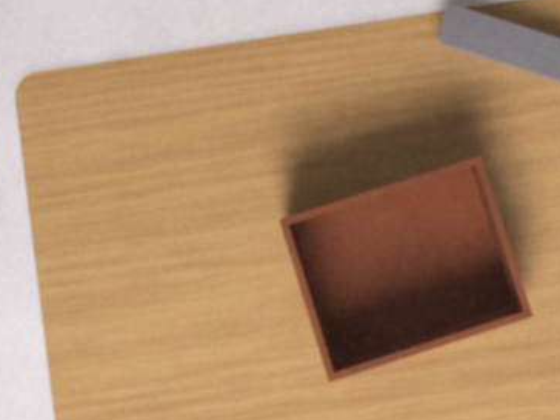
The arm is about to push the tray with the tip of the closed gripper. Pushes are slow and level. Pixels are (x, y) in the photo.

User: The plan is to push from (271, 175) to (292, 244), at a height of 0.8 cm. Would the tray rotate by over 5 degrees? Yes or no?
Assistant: Yes
